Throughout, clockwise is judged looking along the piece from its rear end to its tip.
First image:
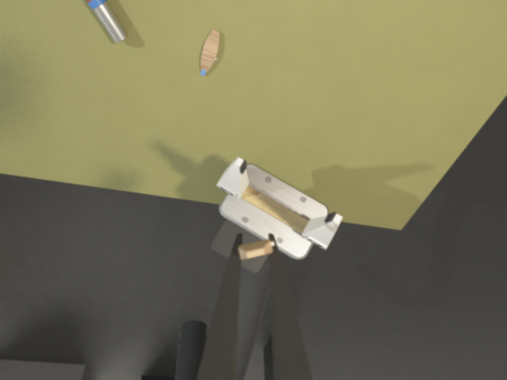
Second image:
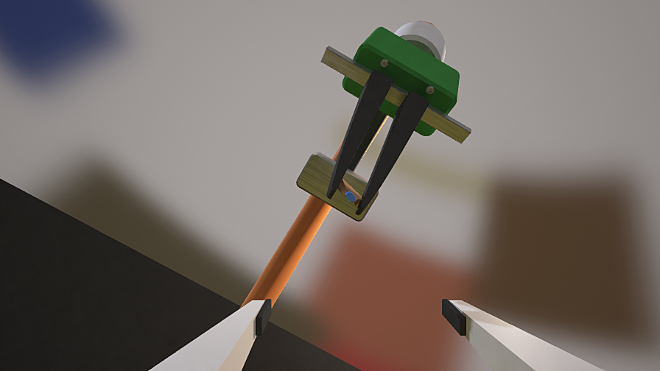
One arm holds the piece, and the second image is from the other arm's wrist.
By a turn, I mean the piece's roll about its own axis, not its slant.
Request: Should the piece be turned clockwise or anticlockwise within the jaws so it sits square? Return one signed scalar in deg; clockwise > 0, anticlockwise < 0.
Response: 13.3
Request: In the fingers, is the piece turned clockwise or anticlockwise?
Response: anticlockwise
